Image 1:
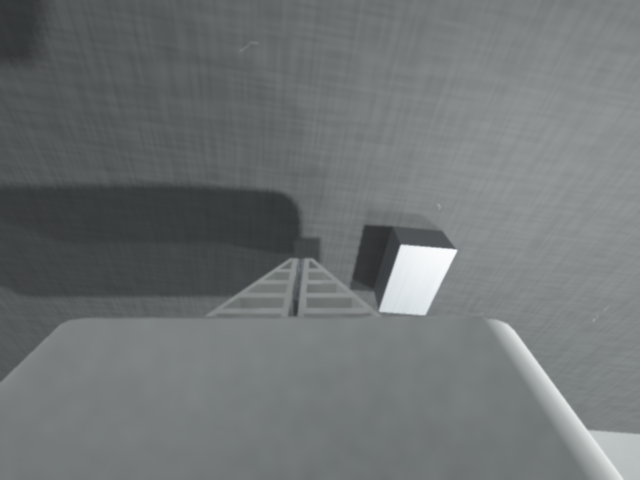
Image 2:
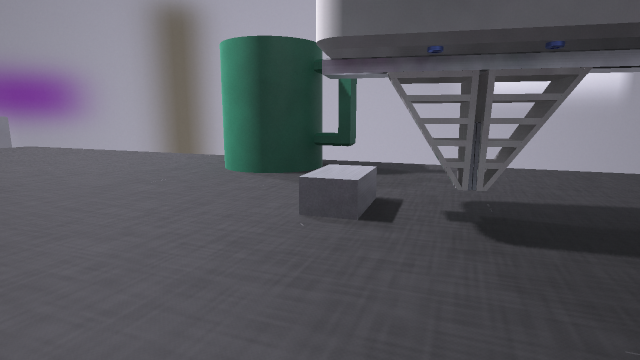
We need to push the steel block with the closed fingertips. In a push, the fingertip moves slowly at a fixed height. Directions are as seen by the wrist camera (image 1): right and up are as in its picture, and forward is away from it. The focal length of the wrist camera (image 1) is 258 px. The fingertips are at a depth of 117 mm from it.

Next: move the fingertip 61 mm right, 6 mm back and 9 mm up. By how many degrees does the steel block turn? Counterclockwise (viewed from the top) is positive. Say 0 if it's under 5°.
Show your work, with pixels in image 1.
The push goes from (302, 268) to (443, 250).
In image 1, it goes mostly right.
The center of mass is at (409, 272). Projected to the push's height, it's at (411, 277).
The push's line passes above the center of mass.
Pushing right, above the center of mass, turns it clockwise.
Answer: -54

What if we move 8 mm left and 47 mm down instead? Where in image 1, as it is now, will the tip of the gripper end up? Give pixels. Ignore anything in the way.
(283, 370)
